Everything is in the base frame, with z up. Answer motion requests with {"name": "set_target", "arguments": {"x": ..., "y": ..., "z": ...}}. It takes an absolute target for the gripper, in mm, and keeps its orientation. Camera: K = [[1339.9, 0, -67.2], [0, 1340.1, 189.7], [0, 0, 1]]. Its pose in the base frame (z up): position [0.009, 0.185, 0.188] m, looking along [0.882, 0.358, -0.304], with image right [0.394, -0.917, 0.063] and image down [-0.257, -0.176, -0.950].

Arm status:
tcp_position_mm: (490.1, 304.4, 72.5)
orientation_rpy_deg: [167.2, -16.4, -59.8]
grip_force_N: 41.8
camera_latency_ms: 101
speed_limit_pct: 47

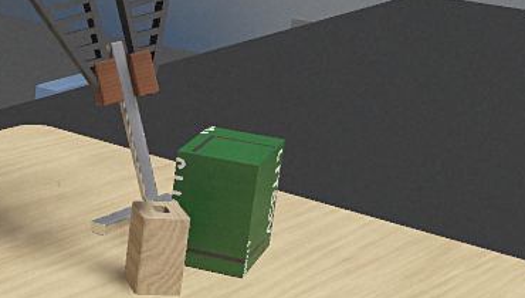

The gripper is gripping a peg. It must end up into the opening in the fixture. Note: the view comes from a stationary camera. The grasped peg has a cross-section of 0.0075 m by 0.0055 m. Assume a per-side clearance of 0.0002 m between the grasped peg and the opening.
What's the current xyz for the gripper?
(490.1, 304.4, 72.5)

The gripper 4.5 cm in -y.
{"name": "set_target", "arguments": {"x": 490.1, "y": 259.4, "z": 72.5}}
